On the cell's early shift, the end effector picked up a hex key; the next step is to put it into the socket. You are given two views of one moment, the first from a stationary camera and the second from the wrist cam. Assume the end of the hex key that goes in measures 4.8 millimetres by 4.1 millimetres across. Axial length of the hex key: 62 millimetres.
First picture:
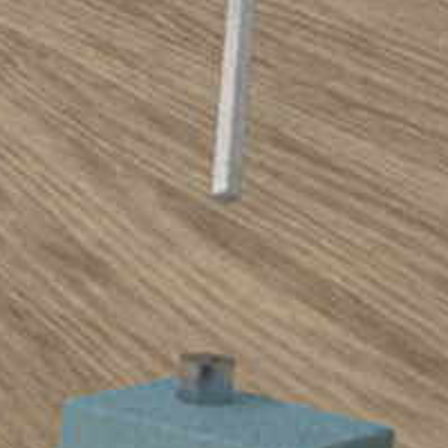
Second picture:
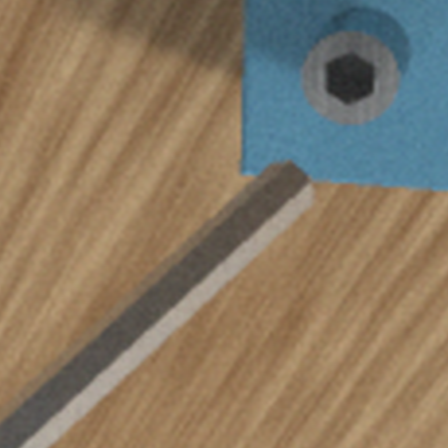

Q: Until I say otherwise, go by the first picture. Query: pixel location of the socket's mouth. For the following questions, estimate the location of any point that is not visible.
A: (208, 358)
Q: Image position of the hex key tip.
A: (226, 199)
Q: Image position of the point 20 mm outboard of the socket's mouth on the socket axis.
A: (219, 232)
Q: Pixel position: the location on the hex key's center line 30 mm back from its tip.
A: (239, 31)
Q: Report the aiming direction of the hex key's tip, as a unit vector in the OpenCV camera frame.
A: [-0.04, 0.95, -0.32]
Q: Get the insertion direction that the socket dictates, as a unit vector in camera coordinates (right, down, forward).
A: [-0.12, 0.96, 0.26]
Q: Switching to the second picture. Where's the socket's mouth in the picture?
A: (349, 78)
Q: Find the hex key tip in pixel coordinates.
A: (295, 180)
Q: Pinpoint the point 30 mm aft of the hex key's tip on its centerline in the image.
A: (43, 410)
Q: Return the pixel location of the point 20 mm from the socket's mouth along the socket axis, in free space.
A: (307, 162)
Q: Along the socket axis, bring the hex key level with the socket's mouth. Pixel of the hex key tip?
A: (350, 71)
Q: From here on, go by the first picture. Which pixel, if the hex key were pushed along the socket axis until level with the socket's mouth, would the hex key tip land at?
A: (211, 359)
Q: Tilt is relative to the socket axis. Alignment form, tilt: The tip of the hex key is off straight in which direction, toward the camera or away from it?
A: The tip is off straight by 34° toward the camera.
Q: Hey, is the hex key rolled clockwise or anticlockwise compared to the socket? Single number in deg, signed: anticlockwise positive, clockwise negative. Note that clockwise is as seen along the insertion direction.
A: -2
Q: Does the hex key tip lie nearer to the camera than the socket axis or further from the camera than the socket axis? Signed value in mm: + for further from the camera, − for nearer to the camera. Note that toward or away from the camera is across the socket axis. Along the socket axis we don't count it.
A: -0.4
